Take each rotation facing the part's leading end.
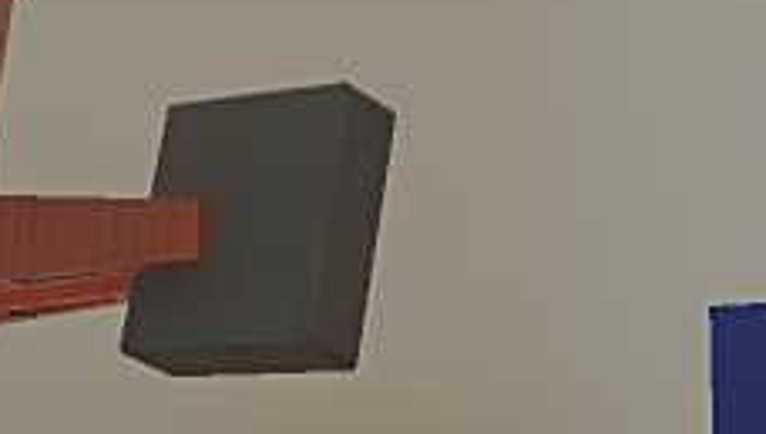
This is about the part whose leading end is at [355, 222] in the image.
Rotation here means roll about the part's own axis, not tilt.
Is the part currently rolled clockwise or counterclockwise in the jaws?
clockwise
